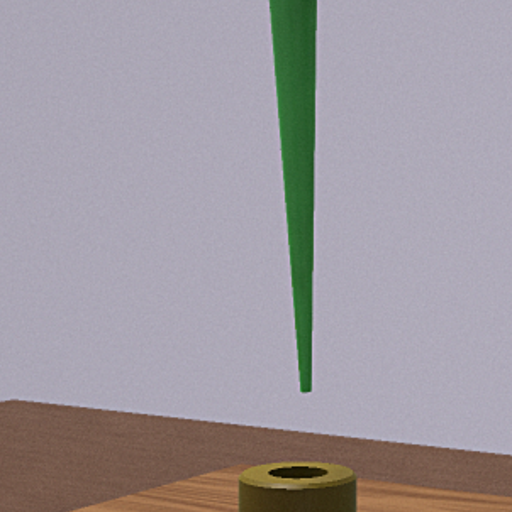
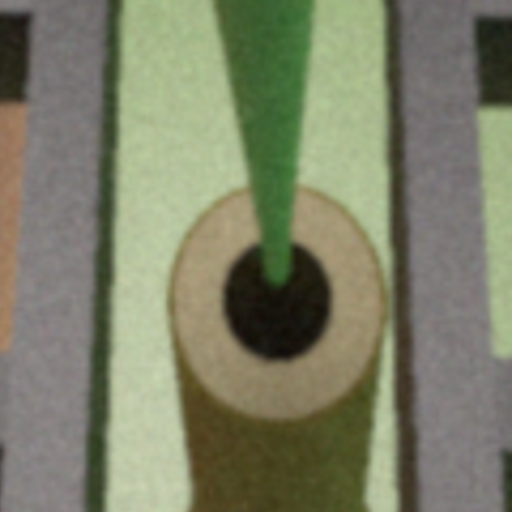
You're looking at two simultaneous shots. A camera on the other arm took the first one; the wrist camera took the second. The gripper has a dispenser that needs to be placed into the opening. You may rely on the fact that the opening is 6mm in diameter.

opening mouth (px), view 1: [298, 472]
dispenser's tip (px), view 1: [306, 391]
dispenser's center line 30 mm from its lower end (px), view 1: [296, 94]
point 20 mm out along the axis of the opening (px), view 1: [300, 278]
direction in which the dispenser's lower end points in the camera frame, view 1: [0.01, 1.00, 0.10]
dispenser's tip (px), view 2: [277, 272]
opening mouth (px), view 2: [277, 299]
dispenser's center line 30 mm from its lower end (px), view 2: [266, 42]
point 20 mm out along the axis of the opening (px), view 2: [276, 186]
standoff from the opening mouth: 8.4 mm
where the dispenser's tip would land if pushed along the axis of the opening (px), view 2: [277, 315]
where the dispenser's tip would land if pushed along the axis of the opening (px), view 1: [305, 473]

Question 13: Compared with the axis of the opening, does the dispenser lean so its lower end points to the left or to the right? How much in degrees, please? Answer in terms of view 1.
right, 2 degrees

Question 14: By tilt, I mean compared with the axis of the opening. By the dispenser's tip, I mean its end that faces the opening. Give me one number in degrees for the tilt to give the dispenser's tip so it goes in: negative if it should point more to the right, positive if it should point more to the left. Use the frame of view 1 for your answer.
+2°

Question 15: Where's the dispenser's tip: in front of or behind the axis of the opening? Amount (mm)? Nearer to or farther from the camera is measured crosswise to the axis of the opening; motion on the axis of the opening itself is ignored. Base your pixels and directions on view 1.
in front, 0.4 mm

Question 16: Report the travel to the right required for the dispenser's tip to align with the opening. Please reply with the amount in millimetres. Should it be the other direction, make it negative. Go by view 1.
-0.7

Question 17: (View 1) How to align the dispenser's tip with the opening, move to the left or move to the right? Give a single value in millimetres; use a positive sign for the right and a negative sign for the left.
-0.7

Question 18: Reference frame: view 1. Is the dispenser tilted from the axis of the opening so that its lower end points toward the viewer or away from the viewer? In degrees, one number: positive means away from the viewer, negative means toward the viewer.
-1
